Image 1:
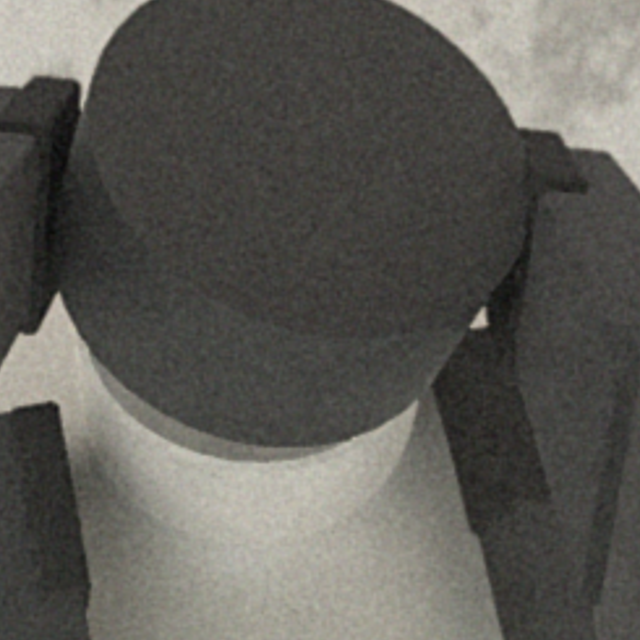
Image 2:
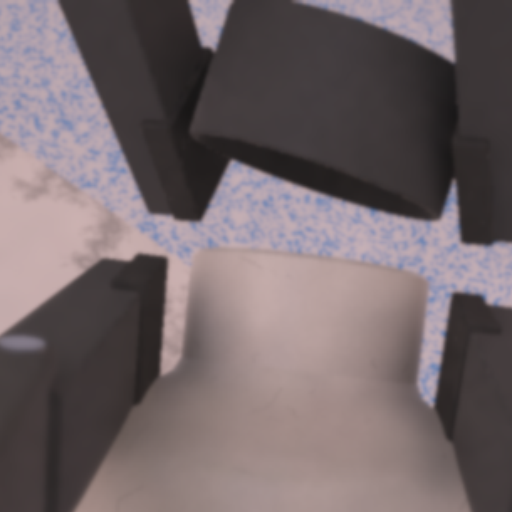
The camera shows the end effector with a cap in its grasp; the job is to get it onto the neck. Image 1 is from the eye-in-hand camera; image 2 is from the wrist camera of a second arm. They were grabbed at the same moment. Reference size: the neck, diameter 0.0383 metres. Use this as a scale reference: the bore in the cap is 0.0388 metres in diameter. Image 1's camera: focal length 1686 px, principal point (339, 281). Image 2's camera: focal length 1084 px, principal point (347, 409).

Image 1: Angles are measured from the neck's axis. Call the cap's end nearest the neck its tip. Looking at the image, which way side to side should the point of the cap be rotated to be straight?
Right

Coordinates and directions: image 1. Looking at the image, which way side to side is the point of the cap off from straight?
Left

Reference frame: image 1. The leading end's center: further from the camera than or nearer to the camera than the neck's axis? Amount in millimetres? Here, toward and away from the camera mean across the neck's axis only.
3 mm nearer

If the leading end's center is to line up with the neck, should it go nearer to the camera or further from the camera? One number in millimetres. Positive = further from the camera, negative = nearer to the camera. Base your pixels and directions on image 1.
3

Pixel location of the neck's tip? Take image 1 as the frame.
(255, 310)

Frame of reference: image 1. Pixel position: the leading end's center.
(259, 263)

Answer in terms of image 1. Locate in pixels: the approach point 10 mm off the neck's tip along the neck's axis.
(260, 256)

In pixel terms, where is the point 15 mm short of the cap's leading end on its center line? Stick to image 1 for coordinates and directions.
(301, 174)

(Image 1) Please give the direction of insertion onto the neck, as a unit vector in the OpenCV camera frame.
[-0.09, 0.56, 0.82]

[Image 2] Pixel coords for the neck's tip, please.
(312, 265)

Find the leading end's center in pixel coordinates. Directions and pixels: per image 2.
(316, 179)

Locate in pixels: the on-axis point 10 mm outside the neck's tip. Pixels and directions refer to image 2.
(319, 203)

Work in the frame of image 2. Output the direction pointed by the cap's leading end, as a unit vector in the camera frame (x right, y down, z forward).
[-0.31, 0.95, 0.08]

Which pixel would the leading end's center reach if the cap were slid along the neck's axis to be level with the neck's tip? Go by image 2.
(306, 263)

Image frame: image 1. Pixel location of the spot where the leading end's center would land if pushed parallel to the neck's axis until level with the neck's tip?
(253, 335)

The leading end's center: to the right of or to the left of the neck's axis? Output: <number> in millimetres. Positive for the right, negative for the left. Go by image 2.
-1

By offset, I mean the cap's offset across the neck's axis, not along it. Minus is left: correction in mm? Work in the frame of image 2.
1 mm
